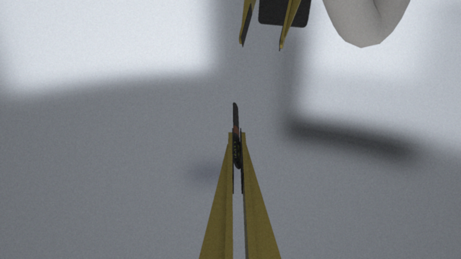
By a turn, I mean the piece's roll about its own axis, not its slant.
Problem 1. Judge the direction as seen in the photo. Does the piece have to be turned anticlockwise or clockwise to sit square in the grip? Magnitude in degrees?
17.5° clockwise
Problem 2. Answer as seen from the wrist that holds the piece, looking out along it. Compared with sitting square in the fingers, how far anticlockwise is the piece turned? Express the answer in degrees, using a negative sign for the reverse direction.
+17.5
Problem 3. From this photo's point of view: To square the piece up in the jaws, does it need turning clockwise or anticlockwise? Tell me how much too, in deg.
17.5° clockwise
